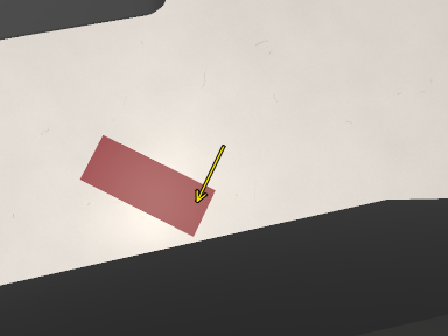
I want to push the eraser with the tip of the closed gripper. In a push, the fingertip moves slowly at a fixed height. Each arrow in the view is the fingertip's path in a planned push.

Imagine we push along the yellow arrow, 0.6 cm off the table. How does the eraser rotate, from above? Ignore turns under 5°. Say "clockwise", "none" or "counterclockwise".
clockwise

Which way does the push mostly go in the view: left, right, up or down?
down

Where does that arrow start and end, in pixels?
From [223, 146] to [197, 201]
